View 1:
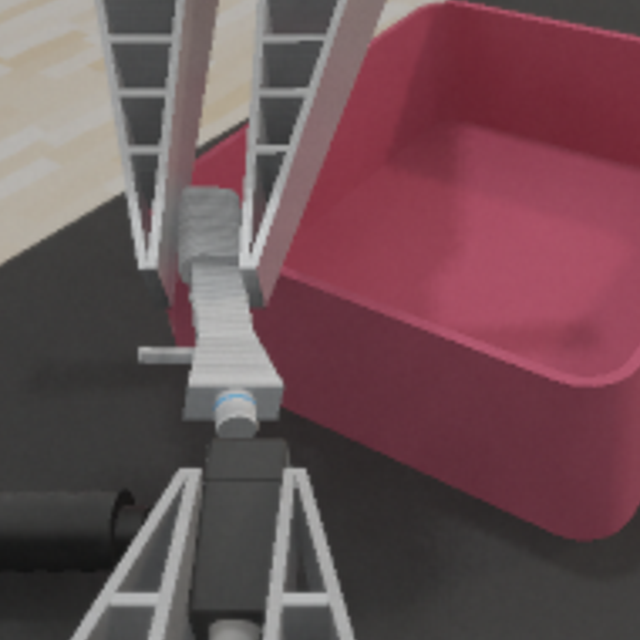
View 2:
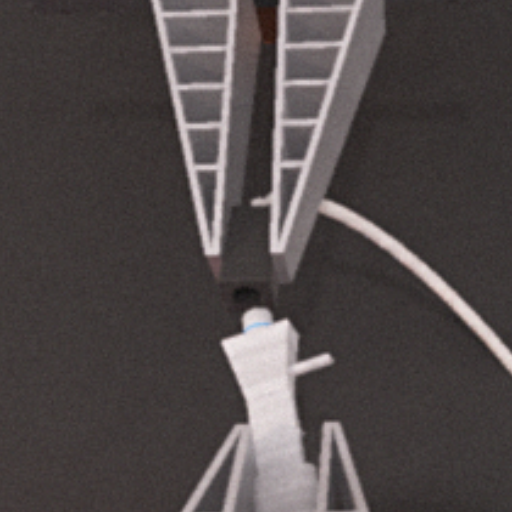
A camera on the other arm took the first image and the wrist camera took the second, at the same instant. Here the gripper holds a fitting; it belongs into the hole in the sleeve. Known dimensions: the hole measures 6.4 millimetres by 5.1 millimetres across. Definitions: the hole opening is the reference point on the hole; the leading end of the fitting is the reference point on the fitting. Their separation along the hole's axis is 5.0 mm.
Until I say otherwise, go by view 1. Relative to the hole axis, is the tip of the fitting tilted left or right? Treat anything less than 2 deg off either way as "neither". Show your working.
Tip at [237, 430]
50 mm back along its center line: [209, 218]
If it were straight, that would be at [264, 180]
The difference has a component of 51.8 px left
At about 5.79 px/mm, that's 51.8 / 5.79 = 8.9 mm
Its back end leans asin(8.9 / 50) = 10° that way, so its tip points right
Answer: Right
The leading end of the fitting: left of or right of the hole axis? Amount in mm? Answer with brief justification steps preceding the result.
Tip at [237, 430], hole at [251, 458]
Gap along the axis ≈ 5.0 mm
Pushed straight in, it lands at [233, 461]
Its miss has a component of 17.2 px left
Scale that way ≈ 7.29 px/mm
Offset = 17.2 / 7.29 = 2.4 mm
Answer: 2.4 mm left
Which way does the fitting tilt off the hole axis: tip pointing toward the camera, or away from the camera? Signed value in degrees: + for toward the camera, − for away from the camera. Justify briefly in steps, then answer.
Tip at [237, 430]
50 mm back along its center line: [209, 218]
If it were straight, that would be at [264, 180]
The difference has a component of 37.1 px away from the camera
At about 3.94 px/mm, that's 37.1 / 3.94 = 9.4 mm
Its back end leans asin(9.4 / 50) = 11° that way, so its tip points toward the camera
Answer: 11
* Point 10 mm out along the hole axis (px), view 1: [257, 397]
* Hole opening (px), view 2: [247, 297]
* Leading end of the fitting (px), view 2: [257, 316]
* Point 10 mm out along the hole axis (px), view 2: [241, 333]
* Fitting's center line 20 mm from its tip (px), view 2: [270, 401]
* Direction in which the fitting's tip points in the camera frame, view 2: [-0.24, -0.79, 0.57]
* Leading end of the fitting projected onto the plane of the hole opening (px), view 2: [259, 298]
